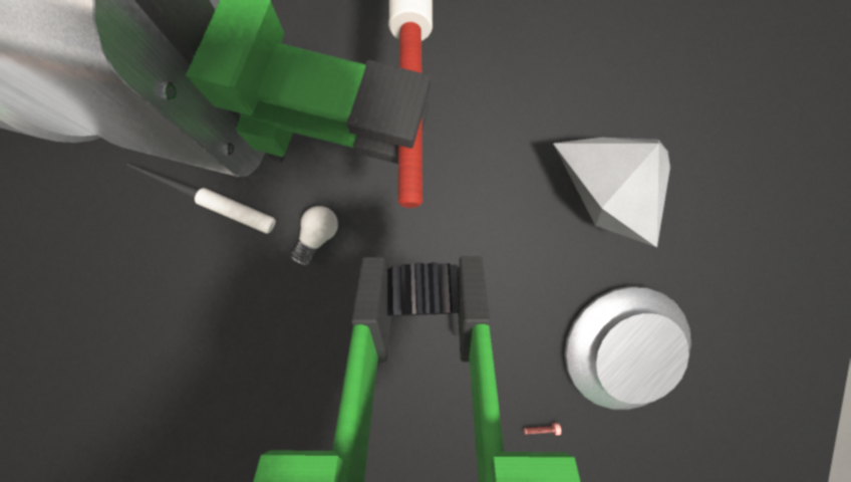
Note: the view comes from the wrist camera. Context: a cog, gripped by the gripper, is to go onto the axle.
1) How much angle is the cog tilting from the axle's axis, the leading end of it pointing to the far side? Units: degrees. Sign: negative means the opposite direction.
1

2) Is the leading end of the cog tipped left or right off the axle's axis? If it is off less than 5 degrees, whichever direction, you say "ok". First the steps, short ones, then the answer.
Leading end at (422, 268)
10 mm back along its center line: (424, 301)
If it were straight, that would be at (423, 301)
The difference has a component of 1.2 px right
At about 3.36 px/mm, that's 1.2 / 3.36 = 0.4 mm
Its tail end leans asin(0.4 / 10) = 2° that way, so its leading end points left
So: ok

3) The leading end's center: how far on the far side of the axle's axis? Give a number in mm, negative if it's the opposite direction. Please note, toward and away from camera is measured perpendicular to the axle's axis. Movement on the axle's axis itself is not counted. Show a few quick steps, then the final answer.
Leading end at (422, 268), axle at (410, 205)
Gap along the axis ≈ 20.2 mm
Pushed straight on, it lands at (422, 204)
Its miss has a component of 0.3 px to the near side
Scale that way ≈ 0.98 px/mm
Offset = 0.3 / 0.98 = 0.3 mm
So: -0.3

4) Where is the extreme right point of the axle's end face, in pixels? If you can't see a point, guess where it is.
(419, 205)

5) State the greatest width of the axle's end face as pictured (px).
18 px

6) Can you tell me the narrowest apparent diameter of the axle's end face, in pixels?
6 px

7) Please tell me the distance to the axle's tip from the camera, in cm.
11.3 cm

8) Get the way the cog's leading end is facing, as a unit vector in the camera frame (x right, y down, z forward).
[-0.04, -0.97, 0.23]

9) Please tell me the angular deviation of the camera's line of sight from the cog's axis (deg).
81 degrees
